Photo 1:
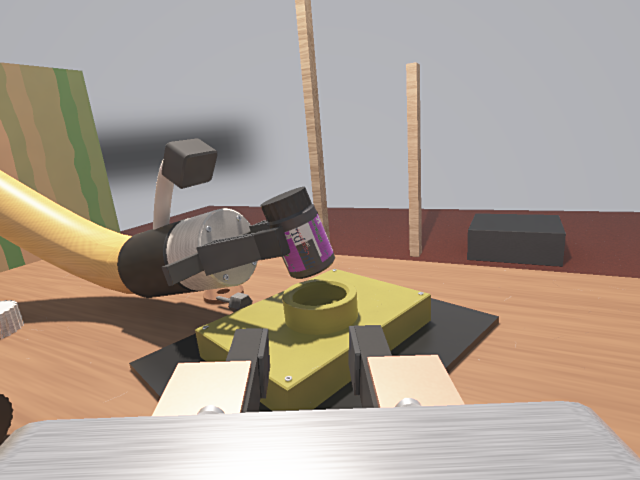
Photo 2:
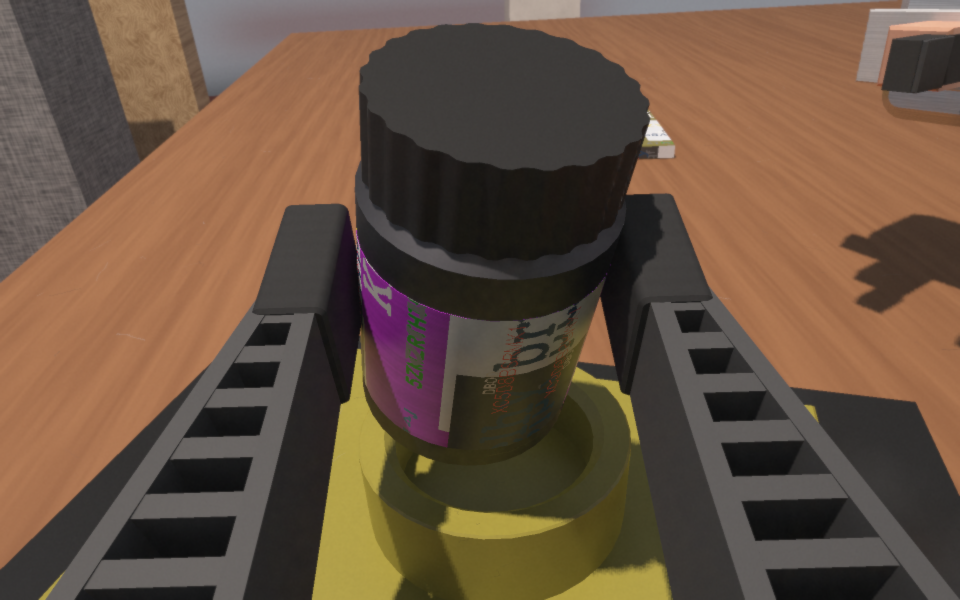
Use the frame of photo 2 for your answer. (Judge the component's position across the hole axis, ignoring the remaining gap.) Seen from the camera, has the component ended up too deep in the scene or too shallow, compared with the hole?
Too shallow

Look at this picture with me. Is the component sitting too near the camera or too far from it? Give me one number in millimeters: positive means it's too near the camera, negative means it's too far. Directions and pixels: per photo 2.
+6.0 mm

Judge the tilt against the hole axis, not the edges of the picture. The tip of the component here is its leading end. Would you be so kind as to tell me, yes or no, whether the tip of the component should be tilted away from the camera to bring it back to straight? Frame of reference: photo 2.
No

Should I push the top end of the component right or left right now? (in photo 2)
Left

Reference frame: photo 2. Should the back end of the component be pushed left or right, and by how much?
Left, 8°

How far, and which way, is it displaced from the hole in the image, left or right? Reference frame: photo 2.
5.0 mm left
